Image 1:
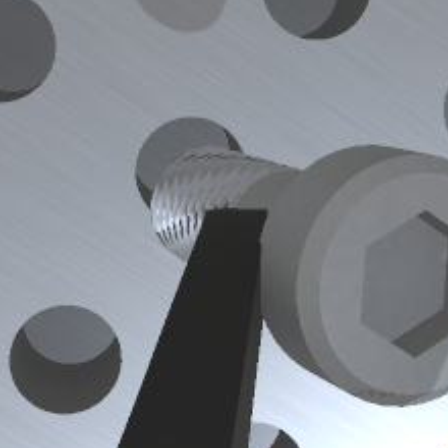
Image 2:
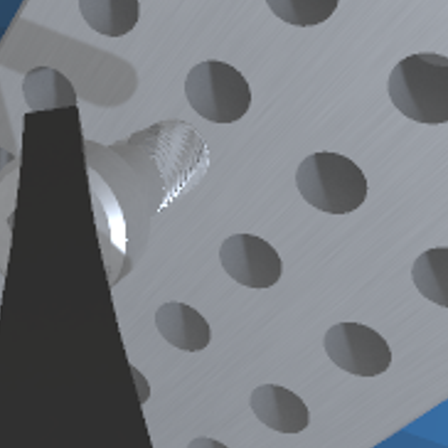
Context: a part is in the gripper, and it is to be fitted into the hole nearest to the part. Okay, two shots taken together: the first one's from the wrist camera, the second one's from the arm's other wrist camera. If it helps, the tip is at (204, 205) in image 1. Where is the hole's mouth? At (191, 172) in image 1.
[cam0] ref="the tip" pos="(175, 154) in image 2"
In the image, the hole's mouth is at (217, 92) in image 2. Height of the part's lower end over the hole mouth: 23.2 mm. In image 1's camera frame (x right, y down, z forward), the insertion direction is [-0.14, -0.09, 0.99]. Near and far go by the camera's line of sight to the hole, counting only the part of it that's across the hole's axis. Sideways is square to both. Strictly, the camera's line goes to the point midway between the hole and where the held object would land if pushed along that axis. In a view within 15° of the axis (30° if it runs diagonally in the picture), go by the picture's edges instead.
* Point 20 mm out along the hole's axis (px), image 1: (202, 193)
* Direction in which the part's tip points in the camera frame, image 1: [-0.43, -0.09, 0.90]
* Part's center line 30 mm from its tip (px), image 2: (95, 203)
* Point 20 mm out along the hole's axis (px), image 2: (178, 144)
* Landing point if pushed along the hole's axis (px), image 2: (221, 93)
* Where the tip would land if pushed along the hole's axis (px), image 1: (191, 178)
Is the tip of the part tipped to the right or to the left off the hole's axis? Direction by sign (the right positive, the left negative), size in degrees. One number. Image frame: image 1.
-17
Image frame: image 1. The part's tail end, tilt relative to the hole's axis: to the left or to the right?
Right
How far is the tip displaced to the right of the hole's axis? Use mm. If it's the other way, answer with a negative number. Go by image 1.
0.0
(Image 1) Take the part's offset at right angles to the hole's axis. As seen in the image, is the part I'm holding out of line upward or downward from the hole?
downward
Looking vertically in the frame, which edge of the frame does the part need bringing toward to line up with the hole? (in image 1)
The top edge
